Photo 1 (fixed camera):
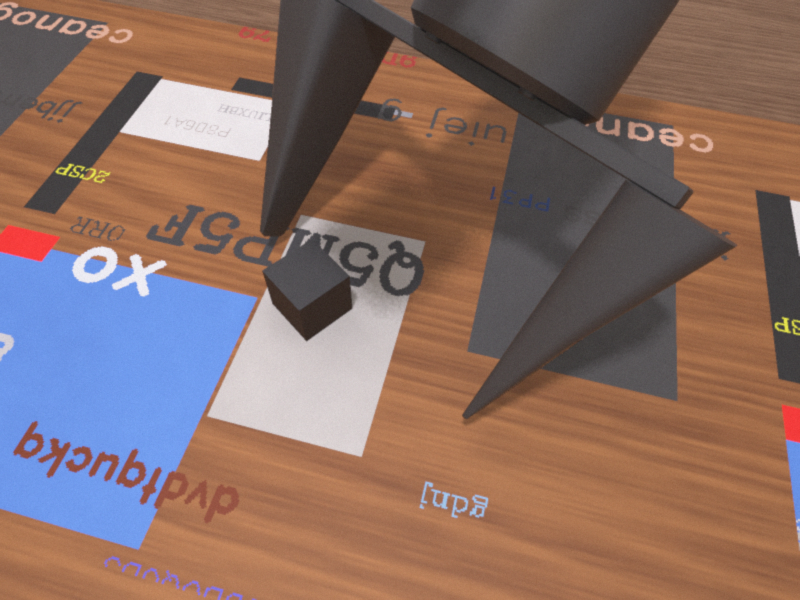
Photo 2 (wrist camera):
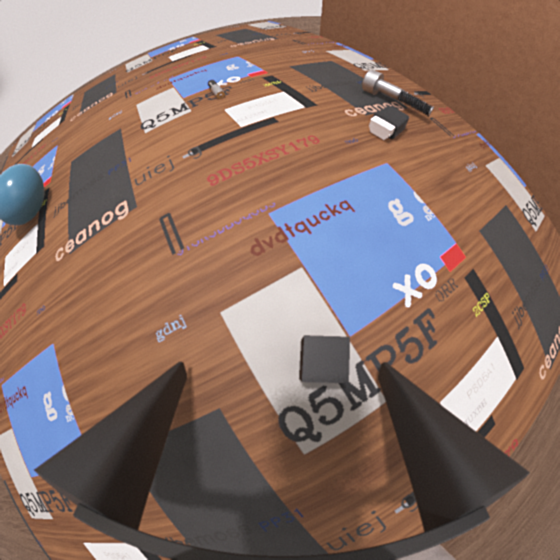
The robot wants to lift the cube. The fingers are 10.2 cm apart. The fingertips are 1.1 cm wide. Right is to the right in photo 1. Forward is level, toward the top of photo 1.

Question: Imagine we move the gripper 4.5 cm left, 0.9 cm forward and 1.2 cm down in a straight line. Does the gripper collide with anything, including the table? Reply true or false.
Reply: true
